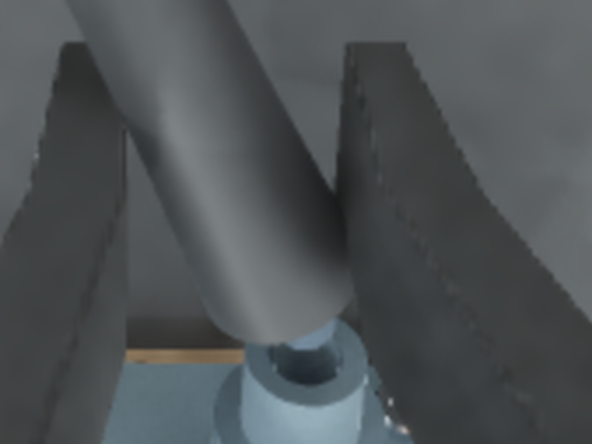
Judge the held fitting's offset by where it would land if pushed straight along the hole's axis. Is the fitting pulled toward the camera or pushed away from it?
pushed

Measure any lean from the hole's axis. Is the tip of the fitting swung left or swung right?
It's swung right.

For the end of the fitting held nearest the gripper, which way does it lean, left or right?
left

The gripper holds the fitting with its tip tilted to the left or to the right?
The tip is tilted to the right.
